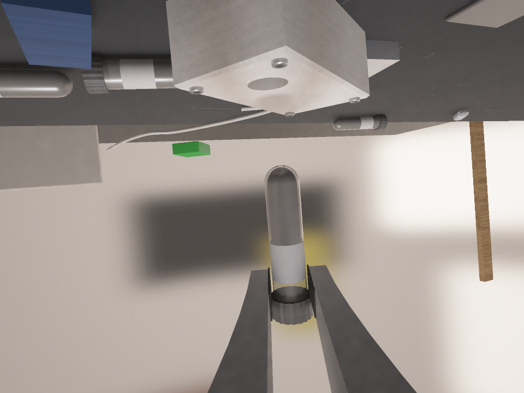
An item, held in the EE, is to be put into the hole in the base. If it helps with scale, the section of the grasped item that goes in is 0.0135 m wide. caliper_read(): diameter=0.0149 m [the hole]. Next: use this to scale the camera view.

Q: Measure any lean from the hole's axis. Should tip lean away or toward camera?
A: away

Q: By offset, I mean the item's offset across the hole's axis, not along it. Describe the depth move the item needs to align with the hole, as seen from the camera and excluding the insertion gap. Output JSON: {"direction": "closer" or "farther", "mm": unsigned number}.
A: {"direction": "closer", "mm": 4.8}

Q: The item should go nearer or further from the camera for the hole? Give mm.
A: Nearer, 4.8 mm.

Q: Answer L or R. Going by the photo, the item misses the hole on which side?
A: R

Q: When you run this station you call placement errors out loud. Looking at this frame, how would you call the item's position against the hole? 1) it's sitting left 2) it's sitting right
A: 2

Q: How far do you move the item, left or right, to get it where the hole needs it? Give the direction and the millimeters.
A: 2.1 mm left
